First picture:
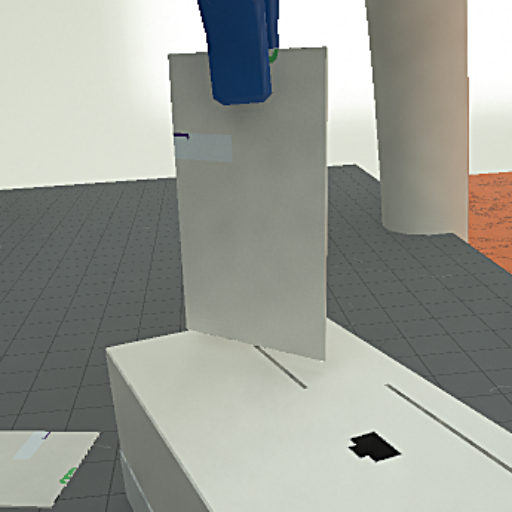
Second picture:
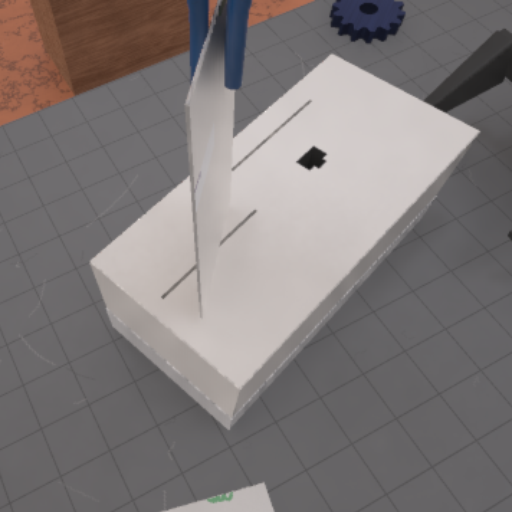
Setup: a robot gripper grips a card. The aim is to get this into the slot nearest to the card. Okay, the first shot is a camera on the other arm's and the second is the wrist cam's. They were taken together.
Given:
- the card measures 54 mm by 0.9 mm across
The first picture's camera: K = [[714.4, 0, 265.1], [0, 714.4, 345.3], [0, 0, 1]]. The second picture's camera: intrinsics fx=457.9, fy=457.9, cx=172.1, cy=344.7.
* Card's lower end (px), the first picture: (252, 344)
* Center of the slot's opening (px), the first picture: (266, 355)
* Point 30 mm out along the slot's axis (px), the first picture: (261, 264)
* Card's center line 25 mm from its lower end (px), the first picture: (249, 267)
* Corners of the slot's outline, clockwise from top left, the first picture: (234, 329), (237, 328), (306, 386), (302, 387)
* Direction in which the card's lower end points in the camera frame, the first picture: [0.03, 0.93, 0.36]
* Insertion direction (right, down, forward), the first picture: [0.05, 0.92, 0.39]
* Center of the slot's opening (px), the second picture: (210, 252)
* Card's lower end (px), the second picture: (216, 255)
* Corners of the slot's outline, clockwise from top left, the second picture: (162, 295), (253, 210), (255, 212), (165, 297)
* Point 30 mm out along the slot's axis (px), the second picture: (213, 199)
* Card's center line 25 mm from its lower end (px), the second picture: (216, 211)
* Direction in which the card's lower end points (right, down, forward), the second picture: [0.09, 0.40, 0.91]
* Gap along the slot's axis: 4.0 mm
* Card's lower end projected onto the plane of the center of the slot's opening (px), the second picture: (215, 261)
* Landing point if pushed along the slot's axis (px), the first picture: (252, 356)
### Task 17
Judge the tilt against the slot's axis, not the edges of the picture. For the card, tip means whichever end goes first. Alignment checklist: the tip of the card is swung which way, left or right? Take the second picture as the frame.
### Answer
right
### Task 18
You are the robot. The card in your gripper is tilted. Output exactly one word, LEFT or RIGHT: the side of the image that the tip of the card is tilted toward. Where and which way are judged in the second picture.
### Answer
RIGHT
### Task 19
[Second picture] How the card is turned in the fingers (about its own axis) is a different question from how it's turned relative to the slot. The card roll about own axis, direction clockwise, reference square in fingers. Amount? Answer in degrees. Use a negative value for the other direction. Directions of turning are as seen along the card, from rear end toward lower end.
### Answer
11
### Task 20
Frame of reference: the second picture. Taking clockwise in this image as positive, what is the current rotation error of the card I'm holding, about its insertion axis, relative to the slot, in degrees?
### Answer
-30°
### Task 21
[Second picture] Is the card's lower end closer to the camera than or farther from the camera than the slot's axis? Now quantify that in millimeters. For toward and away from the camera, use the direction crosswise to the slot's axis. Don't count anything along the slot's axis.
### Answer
4.0 mm closer
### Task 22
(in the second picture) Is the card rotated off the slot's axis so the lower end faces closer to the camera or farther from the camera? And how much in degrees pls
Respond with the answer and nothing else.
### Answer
1 degree closer
